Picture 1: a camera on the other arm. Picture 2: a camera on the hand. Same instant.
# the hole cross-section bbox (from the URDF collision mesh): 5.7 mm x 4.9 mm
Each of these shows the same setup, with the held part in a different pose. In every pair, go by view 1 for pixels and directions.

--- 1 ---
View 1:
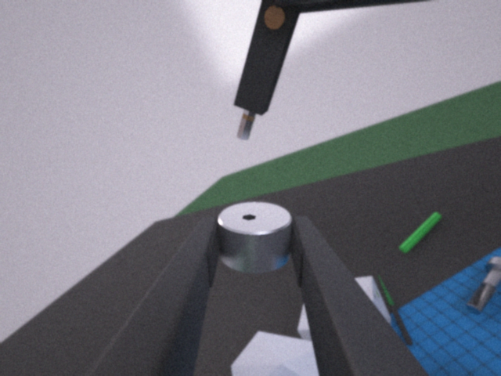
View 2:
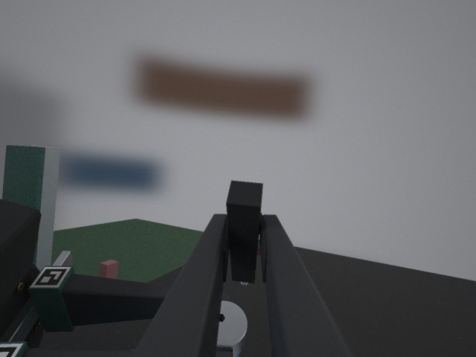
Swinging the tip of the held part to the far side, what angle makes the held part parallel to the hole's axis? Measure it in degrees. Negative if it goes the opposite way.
-10.2

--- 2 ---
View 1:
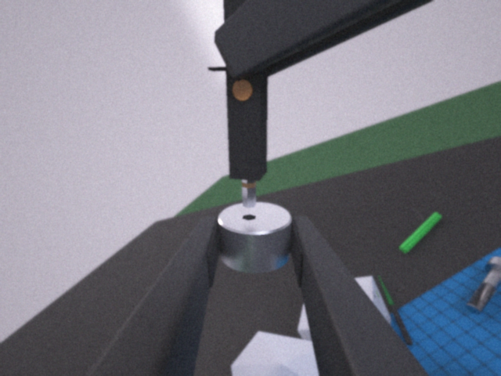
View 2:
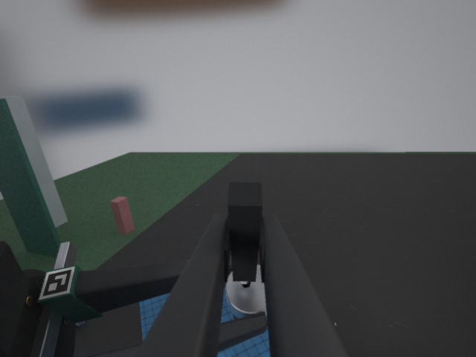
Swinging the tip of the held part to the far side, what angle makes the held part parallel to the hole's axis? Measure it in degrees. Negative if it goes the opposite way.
0.0
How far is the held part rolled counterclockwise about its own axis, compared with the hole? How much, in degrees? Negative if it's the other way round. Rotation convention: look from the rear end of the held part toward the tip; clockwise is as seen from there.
-8.8

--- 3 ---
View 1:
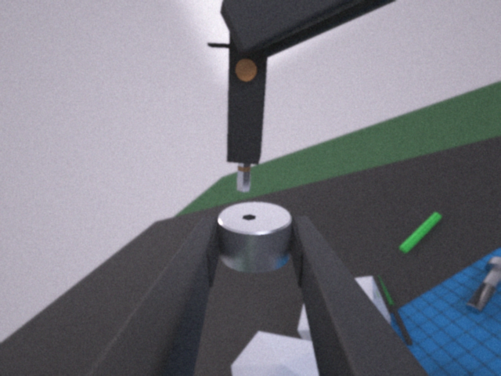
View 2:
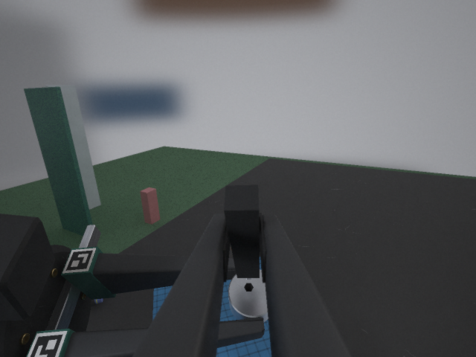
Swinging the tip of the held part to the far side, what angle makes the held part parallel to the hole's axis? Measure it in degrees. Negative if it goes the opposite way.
-3.4
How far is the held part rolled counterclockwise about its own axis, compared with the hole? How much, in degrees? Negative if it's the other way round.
0.0

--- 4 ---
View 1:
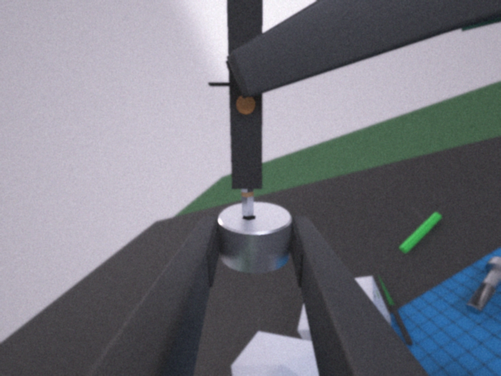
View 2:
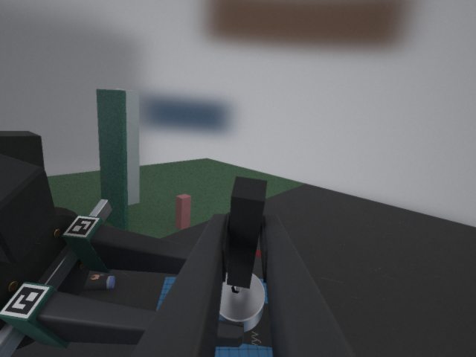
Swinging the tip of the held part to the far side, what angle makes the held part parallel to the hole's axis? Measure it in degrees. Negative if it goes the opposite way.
2.6
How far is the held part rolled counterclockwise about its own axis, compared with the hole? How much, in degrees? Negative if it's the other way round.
5.1

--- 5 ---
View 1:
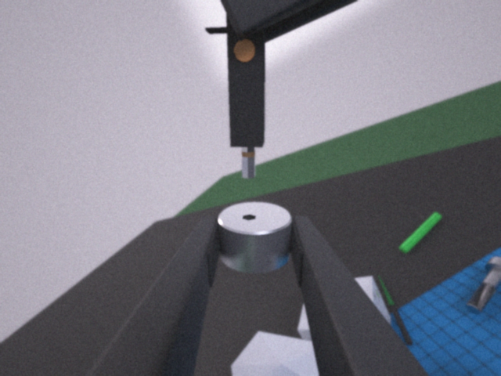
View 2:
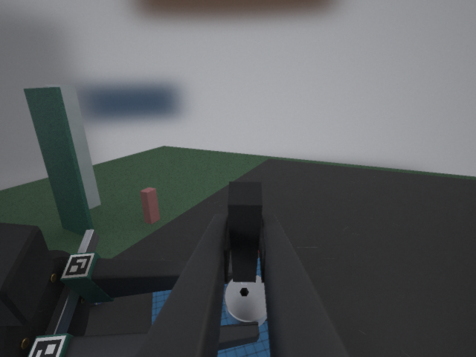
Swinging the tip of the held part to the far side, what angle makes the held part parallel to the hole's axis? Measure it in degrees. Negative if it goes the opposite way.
0.0
